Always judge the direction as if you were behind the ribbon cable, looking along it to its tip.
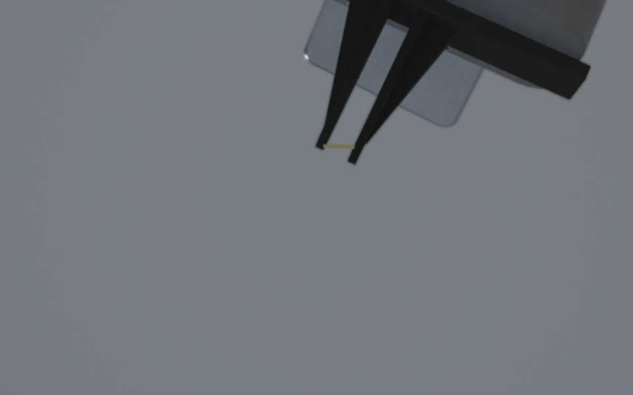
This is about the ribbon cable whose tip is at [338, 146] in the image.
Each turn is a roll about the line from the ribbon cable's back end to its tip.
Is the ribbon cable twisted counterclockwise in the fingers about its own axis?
no

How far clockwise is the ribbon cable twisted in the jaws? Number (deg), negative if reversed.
22
